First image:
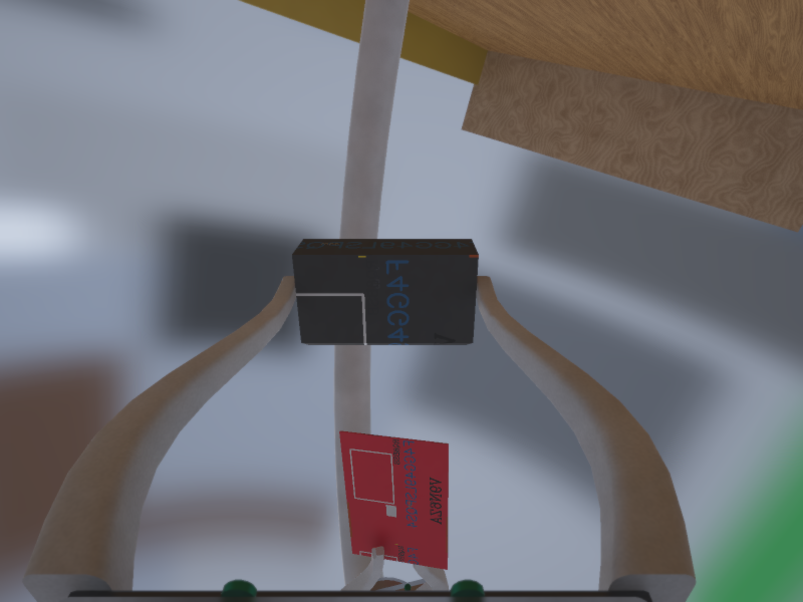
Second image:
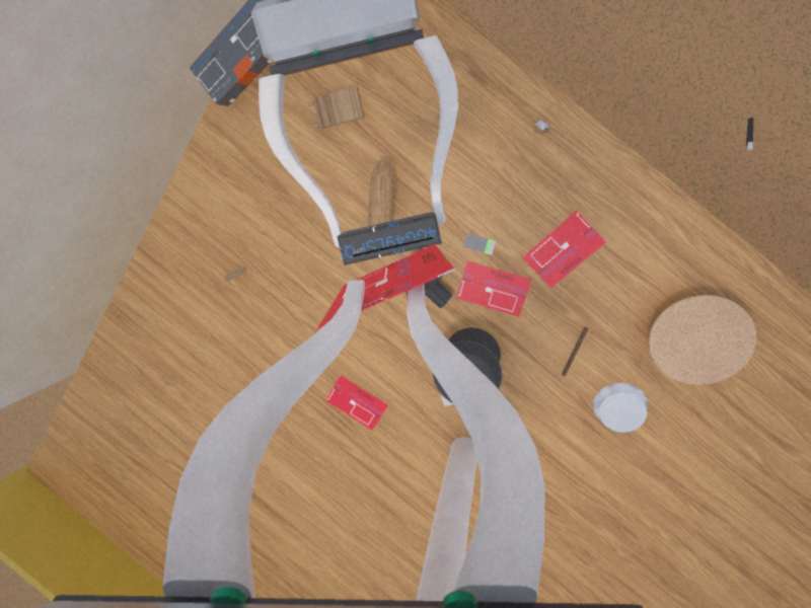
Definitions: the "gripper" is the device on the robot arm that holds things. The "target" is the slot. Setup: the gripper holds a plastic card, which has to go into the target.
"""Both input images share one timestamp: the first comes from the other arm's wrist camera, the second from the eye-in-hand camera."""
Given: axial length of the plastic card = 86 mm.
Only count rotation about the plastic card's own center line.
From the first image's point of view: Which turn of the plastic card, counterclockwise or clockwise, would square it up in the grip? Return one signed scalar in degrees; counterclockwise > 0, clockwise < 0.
+26

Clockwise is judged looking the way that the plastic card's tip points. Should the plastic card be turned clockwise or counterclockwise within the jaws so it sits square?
clockwise

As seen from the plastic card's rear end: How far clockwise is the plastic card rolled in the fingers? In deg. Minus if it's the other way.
-26
